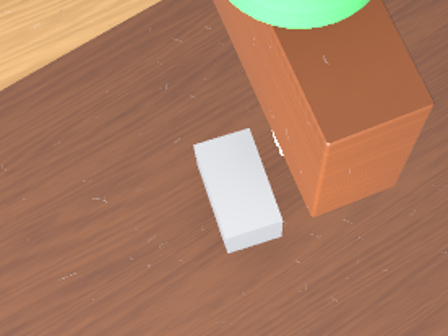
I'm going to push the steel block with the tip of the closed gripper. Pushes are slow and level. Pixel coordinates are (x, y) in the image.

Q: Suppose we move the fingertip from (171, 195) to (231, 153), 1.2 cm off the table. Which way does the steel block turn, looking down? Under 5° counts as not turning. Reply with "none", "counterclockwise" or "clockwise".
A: clockwise
